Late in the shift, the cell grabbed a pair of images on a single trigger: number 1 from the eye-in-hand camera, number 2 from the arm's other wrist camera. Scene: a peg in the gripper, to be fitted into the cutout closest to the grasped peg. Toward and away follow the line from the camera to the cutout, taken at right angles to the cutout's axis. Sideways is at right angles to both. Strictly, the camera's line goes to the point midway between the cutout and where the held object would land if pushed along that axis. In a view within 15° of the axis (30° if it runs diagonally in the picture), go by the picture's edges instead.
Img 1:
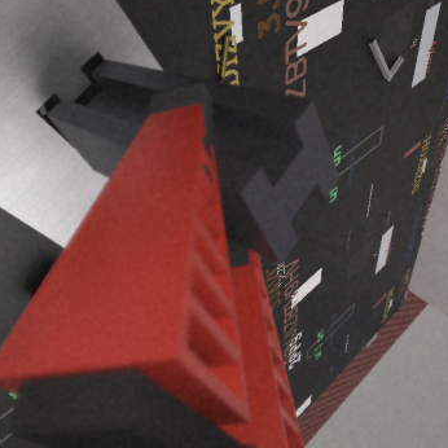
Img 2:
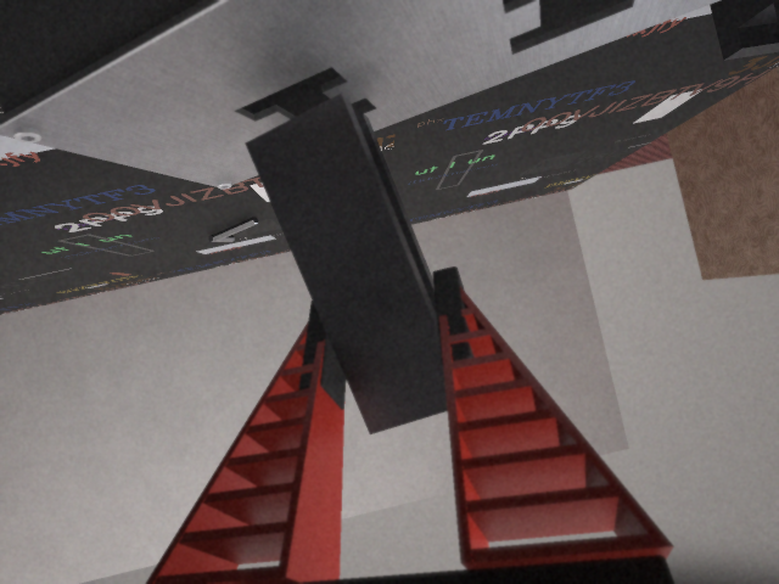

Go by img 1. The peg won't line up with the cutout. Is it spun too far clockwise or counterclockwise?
It's spun 6.7° too far clockwise.
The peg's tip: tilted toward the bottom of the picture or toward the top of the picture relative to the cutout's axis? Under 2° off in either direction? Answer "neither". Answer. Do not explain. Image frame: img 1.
down
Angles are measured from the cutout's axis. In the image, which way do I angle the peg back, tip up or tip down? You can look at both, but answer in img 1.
Tip up
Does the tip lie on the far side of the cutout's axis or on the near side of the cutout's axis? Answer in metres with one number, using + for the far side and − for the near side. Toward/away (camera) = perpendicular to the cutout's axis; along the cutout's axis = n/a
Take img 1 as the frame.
0.0007
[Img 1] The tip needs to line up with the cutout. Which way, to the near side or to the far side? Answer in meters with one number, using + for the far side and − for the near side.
-0.0007
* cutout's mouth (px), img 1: (91, 107)
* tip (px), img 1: (99, 115)
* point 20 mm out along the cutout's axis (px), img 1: (117, 127)
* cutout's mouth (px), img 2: (310, 109)
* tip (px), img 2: (311, 129)
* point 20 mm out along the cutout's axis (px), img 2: (324, 171)
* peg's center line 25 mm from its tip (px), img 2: (342, 204)
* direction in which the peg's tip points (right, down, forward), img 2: [-0.38, -0.92, -0.09]
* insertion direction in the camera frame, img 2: [-0.22, -0.97, 0.03]
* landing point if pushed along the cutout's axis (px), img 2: (307, 109)
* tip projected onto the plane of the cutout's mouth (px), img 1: (91, 109)
